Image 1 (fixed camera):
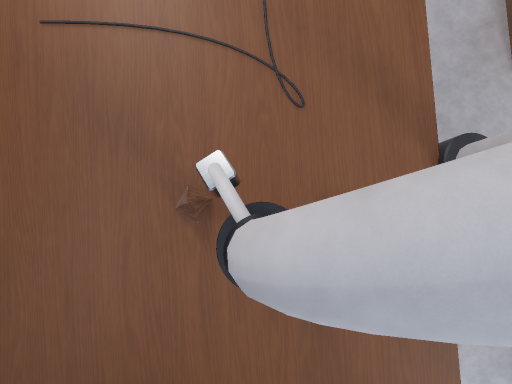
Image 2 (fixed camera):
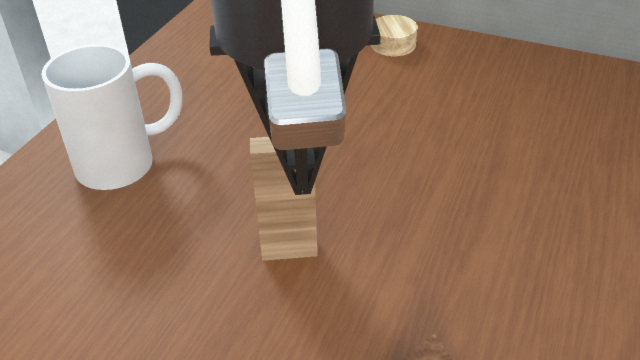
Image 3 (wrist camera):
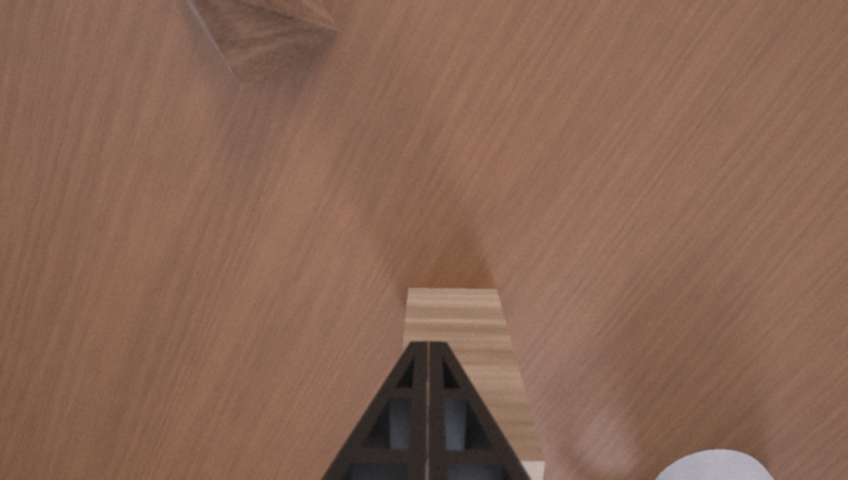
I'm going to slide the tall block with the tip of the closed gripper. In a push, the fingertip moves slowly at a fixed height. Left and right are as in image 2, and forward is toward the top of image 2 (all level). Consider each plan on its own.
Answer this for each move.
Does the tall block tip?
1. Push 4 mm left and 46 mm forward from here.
Yes
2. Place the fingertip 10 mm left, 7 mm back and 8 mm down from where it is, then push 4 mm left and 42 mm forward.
Yes
